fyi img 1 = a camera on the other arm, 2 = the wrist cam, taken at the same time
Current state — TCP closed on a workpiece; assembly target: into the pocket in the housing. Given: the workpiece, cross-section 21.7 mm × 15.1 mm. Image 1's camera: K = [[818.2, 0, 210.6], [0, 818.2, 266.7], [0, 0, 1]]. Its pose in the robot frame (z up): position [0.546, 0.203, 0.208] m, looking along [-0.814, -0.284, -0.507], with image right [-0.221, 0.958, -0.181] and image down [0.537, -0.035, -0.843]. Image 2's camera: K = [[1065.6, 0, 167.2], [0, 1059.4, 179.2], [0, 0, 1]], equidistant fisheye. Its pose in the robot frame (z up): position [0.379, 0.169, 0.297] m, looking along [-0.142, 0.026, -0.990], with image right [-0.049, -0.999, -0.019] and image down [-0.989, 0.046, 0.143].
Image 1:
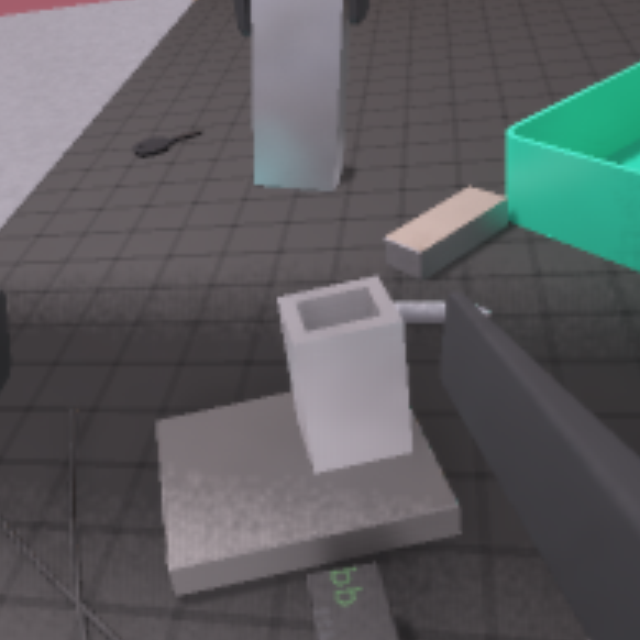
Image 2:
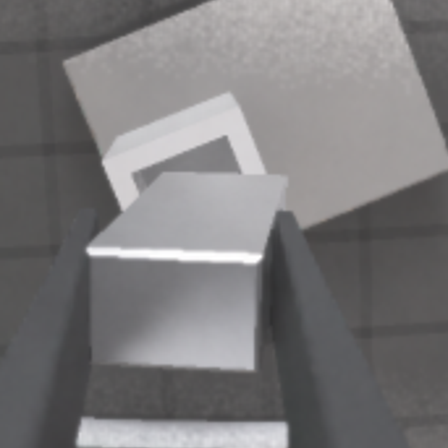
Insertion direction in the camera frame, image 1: [0.18, 0.84, 0.51]
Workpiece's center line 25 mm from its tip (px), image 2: (207, 246)
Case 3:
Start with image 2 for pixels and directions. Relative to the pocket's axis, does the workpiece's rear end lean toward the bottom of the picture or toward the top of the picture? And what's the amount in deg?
1° down
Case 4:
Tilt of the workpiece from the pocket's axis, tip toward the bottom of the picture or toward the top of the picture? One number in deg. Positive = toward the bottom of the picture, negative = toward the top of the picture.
-1
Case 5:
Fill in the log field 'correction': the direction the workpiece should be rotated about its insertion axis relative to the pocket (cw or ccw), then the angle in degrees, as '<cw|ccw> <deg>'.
ccw 23
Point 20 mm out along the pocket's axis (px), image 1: (330, 252)
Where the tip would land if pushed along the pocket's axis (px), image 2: (217, 178)
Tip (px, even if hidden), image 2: (224, 214)
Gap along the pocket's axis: 45 mm
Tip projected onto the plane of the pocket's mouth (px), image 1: (318, 312)
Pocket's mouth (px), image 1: (337, 308)
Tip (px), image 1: (299, 178)
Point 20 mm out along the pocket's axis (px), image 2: (192, 202)
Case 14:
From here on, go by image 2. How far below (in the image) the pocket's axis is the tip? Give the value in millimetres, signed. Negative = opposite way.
-2
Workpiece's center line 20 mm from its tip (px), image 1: (300, 108)
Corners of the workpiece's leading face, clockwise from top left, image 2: (168, 174), (282, 178), (280, 254), (167, 249)
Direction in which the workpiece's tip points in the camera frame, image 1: [0.04, 0.85, 0.53]
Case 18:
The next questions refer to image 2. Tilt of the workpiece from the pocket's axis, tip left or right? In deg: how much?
8° right
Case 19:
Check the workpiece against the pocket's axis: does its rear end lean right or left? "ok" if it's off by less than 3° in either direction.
Left
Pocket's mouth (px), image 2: (192, 187)
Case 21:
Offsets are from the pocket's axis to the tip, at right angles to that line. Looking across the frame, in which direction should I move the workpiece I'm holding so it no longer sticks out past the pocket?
To the left.
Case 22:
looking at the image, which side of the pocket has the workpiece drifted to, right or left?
right
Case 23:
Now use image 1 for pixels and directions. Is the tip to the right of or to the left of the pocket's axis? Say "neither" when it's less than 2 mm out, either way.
Left
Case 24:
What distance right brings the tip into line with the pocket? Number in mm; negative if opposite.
6
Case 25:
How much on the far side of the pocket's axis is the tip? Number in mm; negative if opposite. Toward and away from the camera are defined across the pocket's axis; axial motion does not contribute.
-1
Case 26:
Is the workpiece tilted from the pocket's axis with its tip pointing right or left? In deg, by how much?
8° left
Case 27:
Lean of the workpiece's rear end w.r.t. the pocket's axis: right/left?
Right
